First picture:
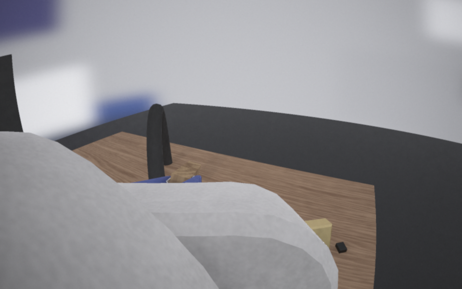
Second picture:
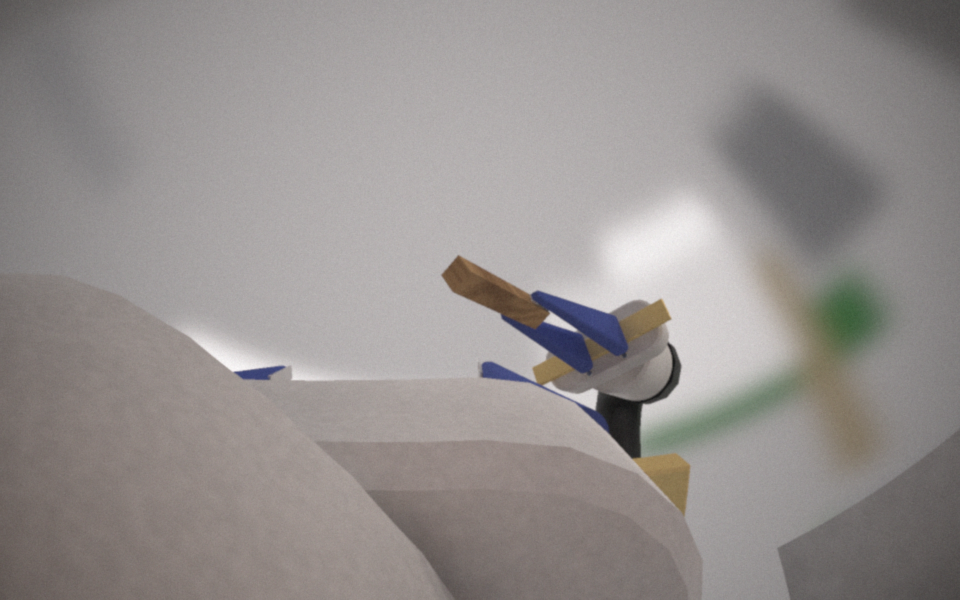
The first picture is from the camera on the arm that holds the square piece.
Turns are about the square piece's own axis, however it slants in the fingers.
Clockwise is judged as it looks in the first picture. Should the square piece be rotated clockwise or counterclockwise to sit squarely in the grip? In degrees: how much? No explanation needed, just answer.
19° counterclockwise
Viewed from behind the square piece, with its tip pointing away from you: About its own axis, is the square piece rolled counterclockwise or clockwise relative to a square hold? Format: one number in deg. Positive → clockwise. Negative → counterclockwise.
19
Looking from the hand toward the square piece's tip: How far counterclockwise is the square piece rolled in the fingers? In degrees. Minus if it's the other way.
-19
